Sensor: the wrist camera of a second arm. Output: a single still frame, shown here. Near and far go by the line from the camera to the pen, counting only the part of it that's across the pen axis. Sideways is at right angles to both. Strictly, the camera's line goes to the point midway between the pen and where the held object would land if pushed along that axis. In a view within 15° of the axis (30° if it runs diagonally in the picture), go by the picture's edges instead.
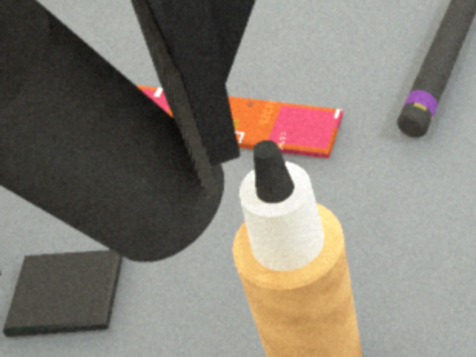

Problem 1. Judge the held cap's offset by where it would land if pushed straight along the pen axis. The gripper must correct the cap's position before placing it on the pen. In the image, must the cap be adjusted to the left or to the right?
To the right
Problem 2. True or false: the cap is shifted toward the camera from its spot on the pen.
True
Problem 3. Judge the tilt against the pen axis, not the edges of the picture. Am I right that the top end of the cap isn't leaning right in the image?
Yes
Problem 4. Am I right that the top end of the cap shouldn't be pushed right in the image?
No
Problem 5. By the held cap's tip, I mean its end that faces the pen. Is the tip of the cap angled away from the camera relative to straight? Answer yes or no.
yes
